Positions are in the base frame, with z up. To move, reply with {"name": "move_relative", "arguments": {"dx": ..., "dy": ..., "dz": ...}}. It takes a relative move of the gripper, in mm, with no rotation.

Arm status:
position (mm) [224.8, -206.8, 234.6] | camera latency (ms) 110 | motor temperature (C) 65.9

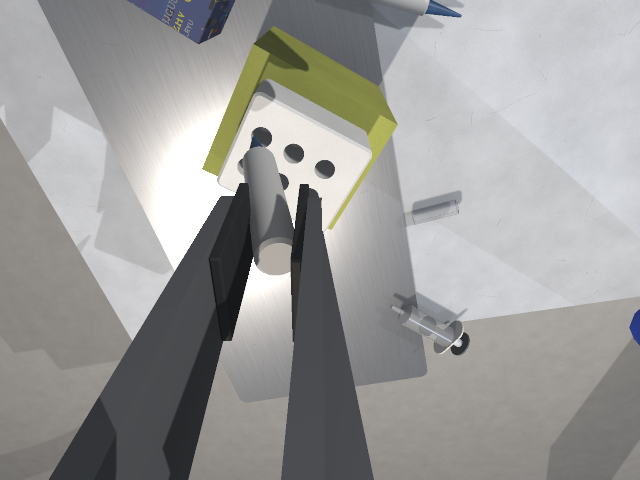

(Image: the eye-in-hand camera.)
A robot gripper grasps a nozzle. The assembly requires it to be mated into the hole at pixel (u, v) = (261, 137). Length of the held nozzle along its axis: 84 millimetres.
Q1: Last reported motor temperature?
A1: 65.9 C
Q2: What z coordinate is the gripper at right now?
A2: 234.6 mm
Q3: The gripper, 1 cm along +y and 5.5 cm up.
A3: {"name": "move_relative", "arguments": {"dx": 0.0, "dy": 10.0, "dz": 55.0}}
